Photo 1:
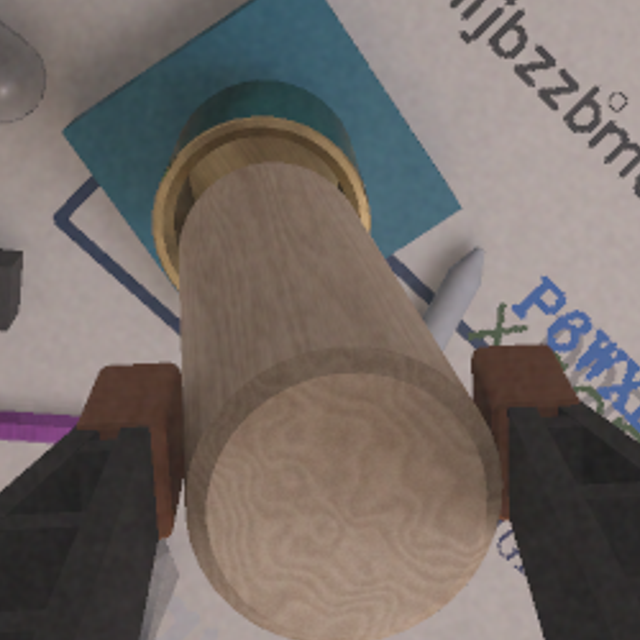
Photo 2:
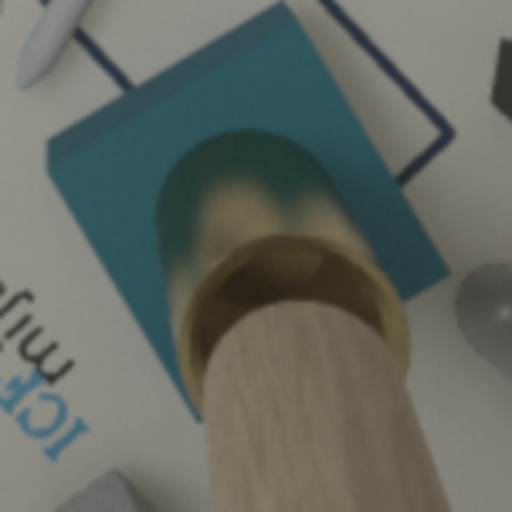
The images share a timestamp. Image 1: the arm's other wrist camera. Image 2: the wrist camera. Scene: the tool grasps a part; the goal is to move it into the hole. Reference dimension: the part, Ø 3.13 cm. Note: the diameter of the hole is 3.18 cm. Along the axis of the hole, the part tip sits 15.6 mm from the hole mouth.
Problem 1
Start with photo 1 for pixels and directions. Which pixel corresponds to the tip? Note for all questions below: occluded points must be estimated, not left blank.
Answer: (271, 251)
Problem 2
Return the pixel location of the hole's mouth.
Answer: (262, 225)
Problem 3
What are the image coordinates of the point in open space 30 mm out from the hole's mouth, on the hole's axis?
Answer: (259, 268)
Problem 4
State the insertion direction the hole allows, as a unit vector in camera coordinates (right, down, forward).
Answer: [-0.06, -0.23, 0.97]
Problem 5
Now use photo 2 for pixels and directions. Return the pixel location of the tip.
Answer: (302, 394)
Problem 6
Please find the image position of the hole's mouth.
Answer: (294, 349)
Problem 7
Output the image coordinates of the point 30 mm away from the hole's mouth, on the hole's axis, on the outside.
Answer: (334, 455)
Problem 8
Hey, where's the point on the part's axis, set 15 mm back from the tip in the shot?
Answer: (315, 452)
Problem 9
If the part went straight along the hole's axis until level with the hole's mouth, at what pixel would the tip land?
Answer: (284, 343)
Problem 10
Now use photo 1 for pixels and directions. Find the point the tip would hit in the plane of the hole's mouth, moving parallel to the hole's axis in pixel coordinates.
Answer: (271, 230)
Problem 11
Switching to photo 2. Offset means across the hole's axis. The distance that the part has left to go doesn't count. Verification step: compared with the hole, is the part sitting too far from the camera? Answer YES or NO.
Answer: NO
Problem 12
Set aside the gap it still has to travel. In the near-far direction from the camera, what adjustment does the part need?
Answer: Move it farther from the camera.
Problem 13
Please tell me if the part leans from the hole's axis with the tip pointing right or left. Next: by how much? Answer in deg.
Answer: 4.2° right
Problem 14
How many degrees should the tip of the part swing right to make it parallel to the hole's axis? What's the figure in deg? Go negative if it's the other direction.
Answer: -4.2
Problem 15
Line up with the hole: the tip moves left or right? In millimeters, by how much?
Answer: 1.3 mm right
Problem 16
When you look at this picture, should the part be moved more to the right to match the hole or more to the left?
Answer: right
